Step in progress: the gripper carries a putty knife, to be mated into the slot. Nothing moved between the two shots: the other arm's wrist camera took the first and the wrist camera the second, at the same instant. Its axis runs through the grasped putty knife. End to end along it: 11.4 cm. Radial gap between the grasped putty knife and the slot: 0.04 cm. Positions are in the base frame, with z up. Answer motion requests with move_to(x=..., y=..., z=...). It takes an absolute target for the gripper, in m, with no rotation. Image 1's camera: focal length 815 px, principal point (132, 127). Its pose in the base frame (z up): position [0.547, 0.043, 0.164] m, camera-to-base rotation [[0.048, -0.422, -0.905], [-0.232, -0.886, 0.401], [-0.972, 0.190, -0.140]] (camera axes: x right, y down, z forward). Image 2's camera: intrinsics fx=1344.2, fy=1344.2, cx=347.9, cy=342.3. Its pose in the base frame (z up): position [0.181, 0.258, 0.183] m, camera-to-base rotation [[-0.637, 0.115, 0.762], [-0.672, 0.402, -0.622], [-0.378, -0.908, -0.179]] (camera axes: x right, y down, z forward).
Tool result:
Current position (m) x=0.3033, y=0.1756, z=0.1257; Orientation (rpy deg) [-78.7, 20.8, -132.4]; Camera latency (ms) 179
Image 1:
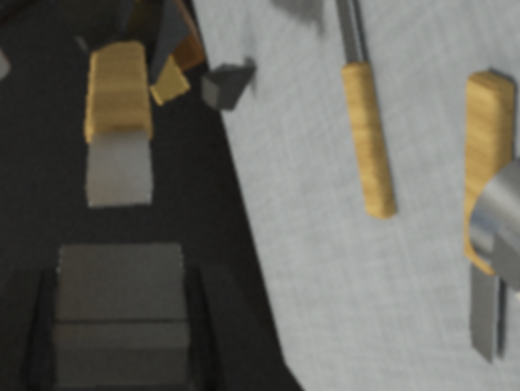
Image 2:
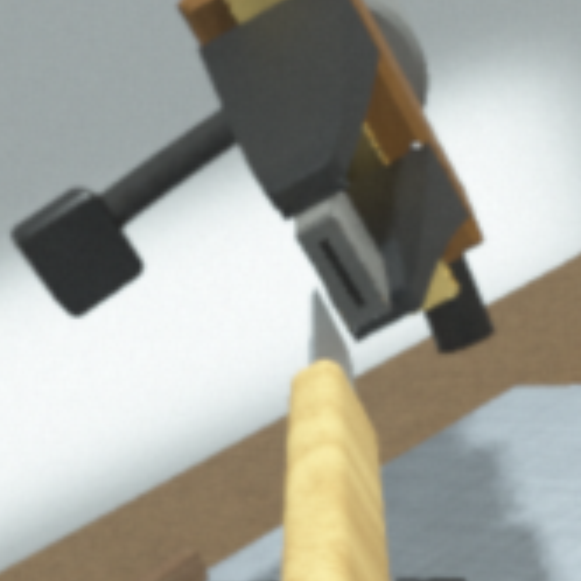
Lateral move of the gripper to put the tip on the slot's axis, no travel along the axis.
move_to(x=0.3012, y=0.1737, z=0.1259)
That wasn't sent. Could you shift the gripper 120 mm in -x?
move_to(x=0.1833, y=0.1756, z=0.1257)
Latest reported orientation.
[-78.7, 20.8, -132.4]
